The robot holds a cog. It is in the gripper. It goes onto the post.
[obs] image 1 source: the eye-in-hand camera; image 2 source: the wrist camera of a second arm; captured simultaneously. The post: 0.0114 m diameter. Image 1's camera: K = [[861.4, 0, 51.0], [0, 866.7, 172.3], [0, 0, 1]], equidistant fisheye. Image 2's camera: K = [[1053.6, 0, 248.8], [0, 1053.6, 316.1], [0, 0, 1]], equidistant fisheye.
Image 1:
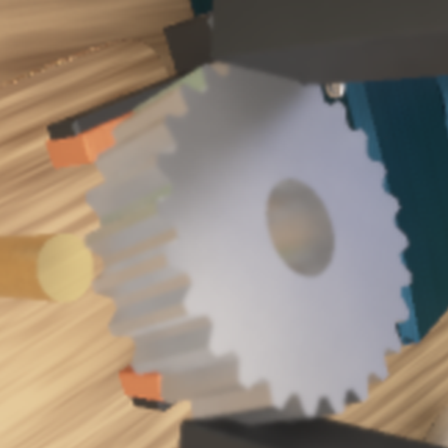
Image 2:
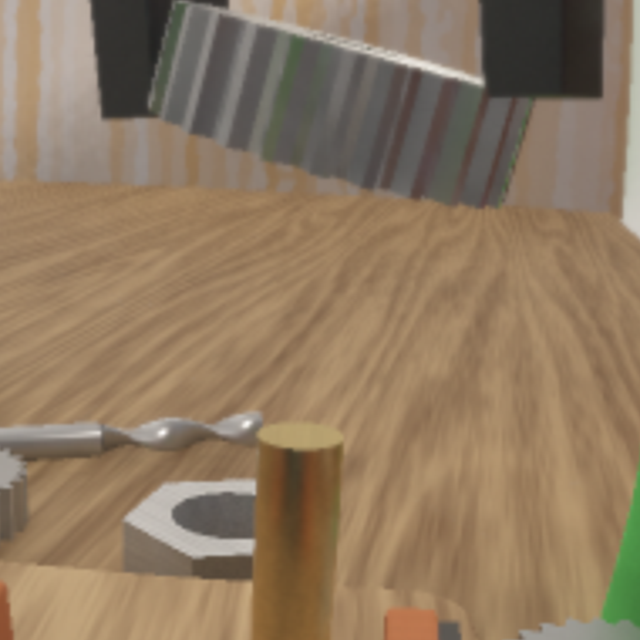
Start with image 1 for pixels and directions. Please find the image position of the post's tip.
x=65, y=267

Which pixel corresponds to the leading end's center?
x=226, y=255

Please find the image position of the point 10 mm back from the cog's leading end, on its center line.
x=281, y=234

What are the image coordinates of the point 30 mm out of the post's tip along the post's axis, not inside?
x=190, y=269

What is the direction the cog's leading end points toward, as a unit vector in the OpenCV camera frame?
[-0.53, 0.32, 0.79]

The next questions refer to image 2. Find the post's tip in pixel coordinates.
x=300, y=435

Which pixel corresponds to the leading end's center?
x=326, y=149

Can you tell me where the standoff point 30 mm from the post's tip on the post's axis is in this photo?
x=310, y=205

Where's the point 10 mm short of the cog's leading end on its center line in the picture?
x=348, y=71

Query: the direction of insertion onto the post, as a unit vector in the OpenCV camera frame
[-0.03, 0.98, 0.20]

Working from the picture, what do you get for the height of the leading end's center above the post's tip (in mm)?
37.0 mm

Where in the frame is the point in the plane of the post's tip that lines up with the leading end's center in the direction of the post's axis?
x=314, y=437

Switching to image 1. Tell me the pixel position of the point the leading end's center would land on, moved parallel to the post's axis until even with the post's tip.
x=65, y=256

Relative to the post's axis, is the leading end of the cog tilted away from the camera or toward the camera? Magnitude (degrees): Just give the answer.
away, 1 degree

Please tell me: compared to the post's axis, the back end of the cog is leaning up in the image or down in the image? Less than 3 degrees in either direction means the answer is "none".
up

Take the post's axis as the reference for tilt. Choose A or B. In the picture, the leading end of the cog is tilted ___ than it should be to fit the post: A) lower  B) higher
A
